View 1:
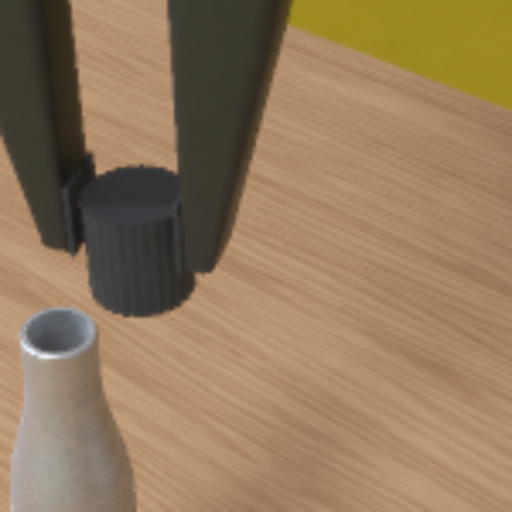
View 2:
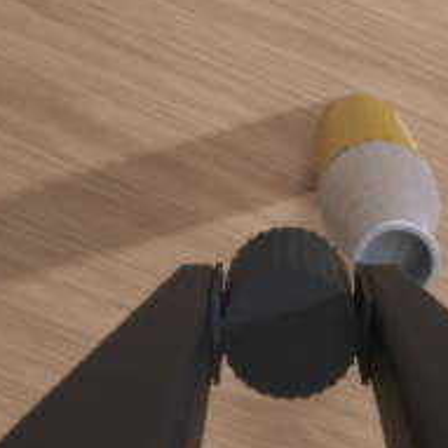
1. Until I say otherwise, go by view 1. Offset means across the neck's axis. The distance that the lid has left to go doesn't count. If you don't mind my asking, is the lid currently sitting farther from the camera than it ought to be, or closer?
closer

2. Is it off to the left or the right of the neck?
right

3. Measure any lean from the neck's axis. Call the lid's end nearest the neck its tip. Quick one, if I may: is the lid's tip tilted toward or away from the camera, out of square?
Toward
